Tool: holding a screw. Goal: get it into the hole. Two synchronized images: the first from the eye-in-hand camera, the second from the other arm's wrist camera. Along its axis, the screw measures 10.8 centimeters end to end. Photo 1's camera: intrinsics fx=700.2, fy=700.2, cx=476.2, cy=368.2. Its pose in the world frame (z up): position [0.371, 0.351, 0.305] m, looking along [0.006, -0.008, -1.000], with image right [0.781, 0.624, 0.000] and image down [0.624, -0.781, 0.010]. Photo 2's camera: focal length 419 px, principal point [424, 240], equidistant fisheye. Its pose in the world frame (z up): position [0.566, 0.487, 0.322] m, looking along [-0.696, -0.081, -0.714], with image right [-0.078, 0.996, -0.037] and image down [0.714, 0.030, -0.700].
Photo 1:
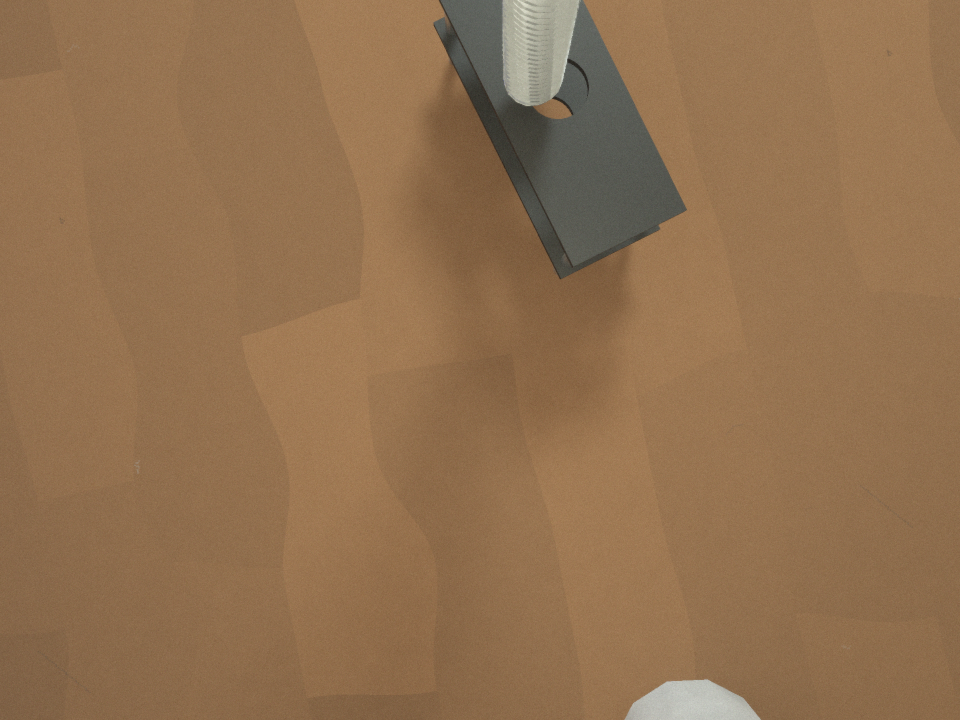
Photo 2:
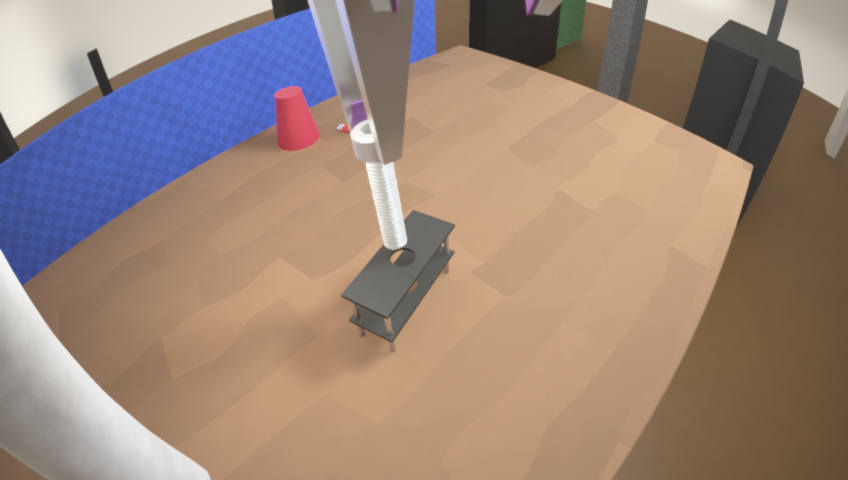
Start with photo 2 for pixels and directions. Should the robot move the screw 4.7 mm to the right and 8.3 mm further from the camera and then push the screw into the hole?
No. That move goes the wrong way. Tilt the screw's top 3 deg to the right, pivoting on its leading end. Shift the screw 4.7 mm to the right and 8.3 mm nearer to the camera. Then guide it straight in.
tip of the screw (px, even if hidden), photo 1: [532, 76]
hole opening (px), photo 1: [557, 87]
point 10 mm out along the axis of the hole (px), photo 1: [561, 75]
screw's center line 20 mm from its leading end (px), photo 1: [535, 52]
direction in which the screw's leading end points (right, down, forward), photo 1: [0.04, -0.06, 1.00]
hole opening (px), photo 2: [402, 256]
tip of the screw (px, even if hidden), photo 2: [395, 241]
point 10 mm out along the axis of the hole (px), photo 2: [402, 248]
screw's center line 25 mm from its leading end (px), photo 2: [390, 219]
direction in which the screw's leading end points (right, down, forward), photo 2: [0.10, 0.70, 0.71]
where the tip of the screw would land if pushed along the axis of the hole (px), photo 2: [396, 250]
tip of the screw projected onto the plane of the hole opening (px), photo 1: [530, 89]
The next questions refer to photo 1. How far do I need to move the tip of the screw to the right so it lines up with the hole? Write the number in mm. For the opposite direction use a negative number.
9.1
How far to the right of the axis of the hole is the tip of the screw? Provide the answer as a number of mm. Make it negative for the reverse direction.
-9.1
